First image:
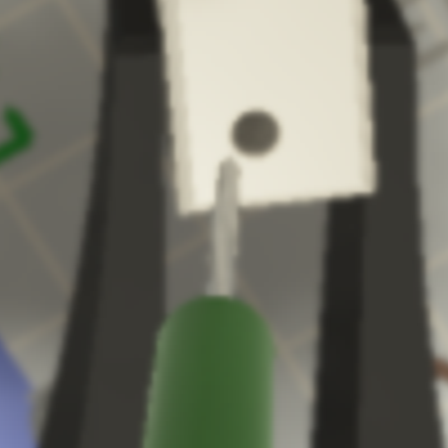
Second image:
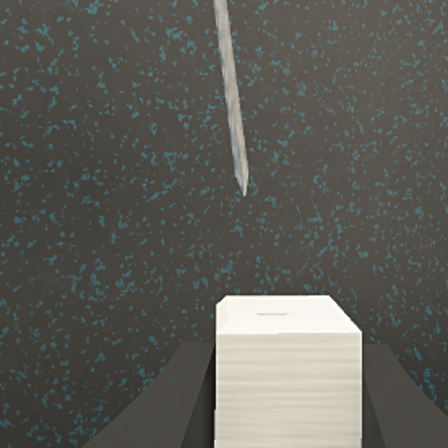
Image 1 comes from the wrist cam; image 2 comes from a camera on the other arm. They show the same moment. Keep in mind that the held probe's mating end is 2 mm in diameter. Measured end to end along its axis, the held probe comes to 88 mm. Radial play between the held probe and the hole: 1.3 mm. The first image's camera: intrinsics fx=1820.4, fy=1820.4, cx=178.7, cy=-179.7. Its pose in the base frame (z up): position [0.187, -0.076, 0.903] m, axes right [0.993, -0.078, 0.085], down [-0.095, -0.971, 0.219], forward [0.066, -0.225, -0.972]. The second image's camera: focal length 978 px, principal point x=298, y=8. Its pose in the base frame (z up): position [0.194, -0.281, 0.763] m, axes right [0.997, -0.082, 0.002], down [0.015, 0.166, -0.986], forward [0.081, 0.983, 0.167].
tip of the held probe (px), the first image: x=230, y=156
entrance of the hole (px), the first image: x=255, y=133
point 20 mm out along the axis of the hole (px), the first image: x=286, y=227
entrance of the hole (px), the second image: x=272, y=313
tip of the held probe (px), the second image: x=244, y=195
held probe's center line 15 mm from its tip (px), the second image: x=231, y=92
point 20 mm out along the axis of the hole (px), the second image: x=273, y=164
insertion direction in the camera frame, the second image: [0.00, 0.99, -0.16]
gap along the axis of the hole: 15.6 mm
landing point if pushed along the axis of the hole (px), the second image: x=243, y=308
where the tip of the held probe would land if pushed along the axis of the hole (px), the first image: x=211, y=88

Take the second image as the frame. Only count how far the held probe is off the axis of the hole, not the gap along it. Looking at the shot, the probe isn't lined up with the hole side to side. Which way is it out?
Left

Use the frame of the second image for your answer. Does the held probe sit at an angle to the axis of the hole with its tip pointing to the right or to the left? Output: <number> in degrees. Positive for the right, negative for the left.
8.0

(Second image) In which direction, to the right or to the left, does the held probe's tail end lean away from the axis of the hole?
left

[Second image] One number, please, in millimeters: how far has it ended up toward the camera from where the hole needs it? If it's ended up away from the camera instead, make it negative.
-4.7 mm

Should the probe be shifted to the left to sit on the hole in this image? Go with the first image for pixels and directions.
No

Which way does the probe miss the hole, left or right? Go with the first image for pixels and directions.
left
